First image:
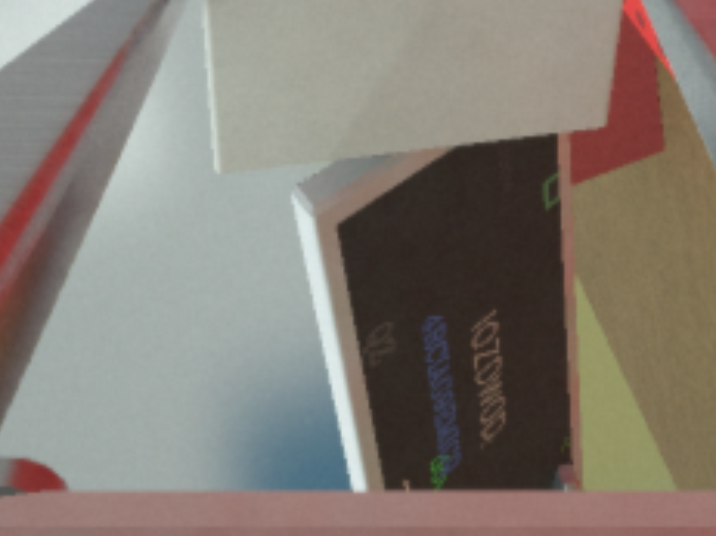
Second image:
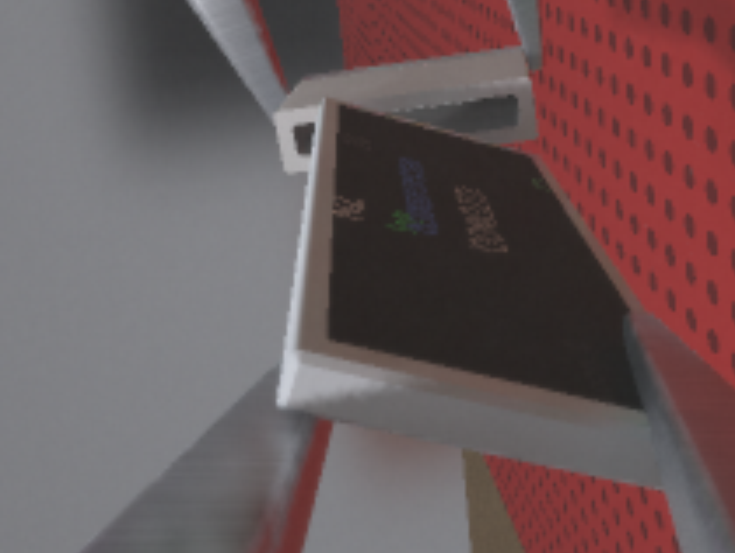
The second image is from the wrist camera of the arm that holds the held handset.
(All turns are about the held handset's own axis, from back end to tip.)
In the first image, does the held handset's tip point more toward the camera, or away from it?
Toward
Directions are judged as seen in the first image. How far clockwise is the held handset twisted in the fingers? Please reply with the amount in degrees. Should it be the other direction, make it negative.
-18
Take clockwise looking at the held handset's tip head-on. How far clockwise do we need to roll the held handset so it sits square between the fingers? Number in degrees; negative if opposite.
18
